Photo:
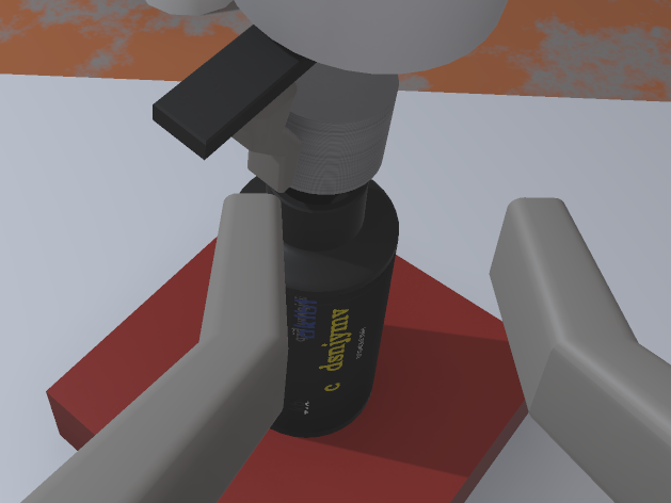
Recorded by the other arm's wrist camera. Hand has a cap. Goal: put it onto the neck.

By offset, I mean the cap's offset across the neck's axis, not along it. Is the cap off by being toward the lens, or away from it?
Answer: Toward the lens, 0.7 mm.
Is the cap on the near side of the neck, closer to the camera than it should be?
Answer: Yes
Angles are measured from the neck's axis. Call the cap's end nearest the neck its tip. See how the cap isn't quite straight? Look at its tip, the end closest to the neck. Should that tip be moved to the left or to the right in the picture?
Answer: Right
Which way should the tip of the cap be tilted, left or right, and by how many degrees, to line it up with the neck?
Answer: Right, 3 degrees
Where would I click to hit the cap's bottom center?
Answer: x=318, y=147
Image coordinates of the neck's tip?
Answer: x=317, y=172
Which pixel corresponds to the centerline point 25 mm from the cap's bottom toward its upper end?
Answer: x=328, y=79
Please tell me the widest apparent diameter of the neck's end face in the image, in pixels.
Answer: 99 px
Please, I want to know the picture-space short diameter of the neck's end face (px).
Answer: 73 px
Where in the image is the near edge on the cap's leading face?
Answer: x=315, y=194
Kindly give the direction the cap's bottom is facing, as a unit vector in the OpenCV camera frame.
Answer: [-0.04, 0.70, 0.71]
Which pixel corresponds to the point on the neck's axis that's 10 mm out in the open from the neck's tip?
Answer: x=319, y=148
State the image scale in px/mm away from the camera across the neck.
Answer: 2.6
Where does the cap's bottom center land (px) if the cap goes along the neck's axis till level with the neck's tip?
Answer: x=317, y=174
